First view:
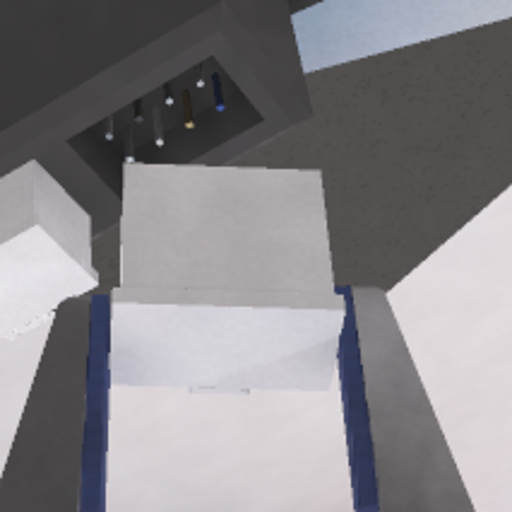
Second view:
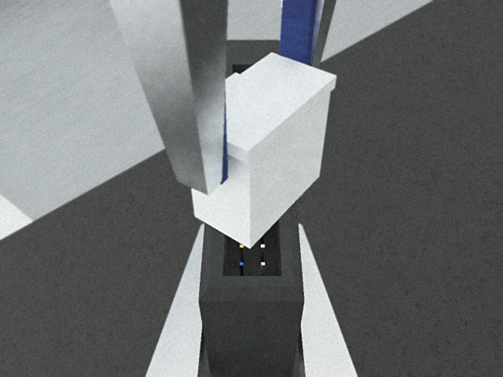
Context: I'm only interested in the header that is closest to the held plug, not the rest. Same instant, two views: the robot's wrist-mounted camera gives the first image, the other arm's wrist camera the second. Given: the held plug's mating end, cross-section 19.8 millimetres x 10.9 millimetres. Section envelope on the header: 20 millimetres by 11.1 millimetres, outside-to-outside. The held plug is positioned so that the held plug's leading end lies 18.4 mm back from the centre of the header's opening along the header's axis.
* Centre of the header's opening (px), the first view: [165, 130]
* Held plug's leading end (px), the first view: [218, 204]
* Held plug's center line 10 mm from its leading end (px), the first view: [221, 274]
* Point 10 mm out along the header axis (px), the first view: [171, 186]
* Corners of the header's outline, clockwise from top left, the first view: [65, 140], [212, 54], [264, 120], [121, 200]
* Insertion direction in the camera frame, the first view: [-0.09, -0.65, 0.76]
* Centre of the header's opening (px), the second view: [252, 233]
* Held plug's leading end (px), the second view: [259, 196]
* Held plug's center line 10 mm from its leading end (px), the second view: [260, 150]
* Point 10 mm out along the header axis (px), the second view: [252, 201]
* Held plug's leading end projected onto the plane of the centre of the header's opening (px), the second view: [258, 258]
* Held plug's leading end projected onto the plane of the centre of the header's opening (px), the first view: [204, 97]
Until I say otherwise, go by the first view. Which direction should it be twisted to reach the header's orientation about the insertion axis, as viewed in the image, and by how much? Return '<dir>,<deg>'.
counterclockwise,37
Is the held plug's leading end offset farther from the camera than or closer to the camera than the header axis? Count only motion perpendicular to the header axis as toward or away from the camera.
Closer
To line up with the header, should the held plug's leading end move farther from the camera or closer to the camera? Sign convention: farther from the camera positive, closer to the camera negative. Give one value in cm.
0.4
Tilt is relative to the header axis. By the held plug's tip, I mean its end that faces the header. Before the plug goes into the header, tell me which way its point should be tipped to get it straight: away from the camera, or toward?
Away
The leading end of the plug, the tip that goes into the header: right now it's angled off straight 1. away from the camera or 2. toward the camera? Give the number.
2
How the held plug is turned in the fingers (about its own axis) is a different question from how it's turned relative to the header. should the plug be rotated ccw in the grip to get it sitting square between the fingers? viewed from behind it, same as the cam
yes
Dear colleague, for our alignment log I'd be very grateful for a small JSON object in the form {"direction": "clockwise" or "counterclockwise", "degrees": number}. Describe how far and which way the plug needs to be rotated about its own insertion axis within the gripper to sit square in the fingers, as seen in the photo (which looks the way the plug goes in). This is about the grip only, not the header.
{"direction": "counterclockwise", "degrees": 6}
